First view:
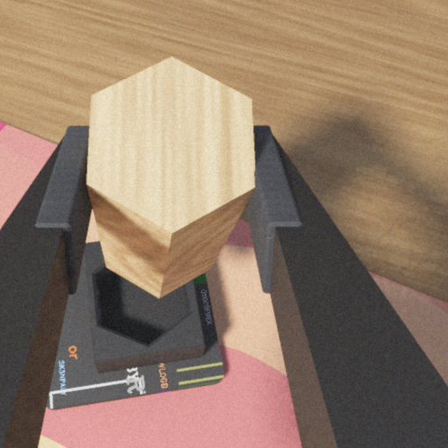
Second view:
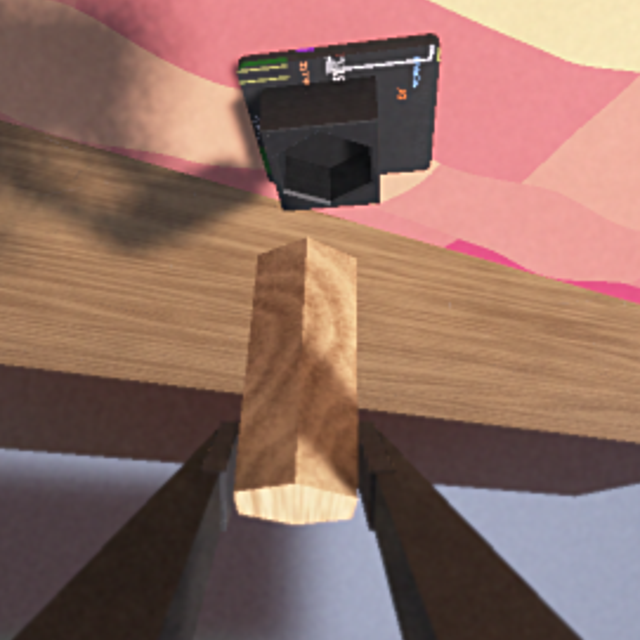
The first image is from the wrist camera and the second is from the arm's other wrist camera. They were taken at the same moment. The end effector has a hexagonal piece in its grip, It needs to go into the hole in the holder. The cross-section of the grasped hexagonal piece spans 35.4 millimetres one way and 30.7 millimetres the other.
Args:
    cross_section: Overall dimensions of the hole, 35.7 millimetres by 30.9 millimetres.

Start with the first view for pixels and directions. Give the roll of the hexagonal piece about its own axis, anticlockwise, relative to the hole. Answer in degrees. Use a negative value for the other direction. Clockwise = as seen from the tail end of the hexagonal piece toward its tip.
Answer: -9

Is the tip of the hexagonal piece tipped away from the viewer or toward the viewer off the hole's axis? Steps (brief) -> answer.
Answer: Tip at (159, 237)
50 mm back along its center line: (166, 184)
If it were straight, that would be at (158, 154)
The difference has a component of 28.9 px toward the viewer
At about 3.9 px/mm, that's 28.9 / 3.9 = 7.4 mm
Its tail end leans asin(7.4 / 50) = 9° that way, so its tip points away from the viewer
=> Away

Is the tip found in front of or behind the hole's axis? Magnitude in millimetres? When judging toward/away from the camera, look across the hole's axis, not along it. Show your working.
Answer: The first view: tip at (159, 237), hole at (141, 291)
The second view: tip at (306, 274), hole at (325, 171)
Let g be the gap along the axis, d the offset away from the first view's camera, and s the offset to the right in the first view
s ≈ 6.4 mm
In the first view it looks 15.1 mm out along the axis: 0.3 g + 0.95 d - 0.04 s = 15.1
In the second view it looks 31.9 mm out along the axis: 0.77 g + 0.64 d = 31.9
Solving: g = 38.0 mm, d = 4.2 mm
=> 4.2 mm behind

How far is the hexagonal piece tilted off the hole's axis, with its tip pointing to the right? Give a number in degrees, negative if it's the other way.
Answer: -1

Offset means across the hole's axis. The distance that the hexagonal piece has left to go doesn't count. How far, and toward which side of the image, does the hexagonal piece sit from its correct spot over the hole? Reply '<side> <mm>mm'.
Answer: right 6.4mm

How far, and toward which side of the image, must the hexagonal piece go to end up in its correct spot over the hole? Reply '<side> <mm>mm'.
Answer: left 6.4mm
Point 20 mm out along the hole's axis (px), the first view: (140, 272)
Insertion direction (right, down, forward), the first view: [-0.01, 0.50, 0.87]
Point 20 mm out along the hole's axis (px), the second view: (325, 220)
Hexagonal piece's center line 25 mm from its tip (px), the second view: (303, 339)
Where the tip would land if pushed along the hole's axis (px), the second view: (306, 179)
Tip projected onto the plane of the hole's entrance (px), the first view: (159, 279)
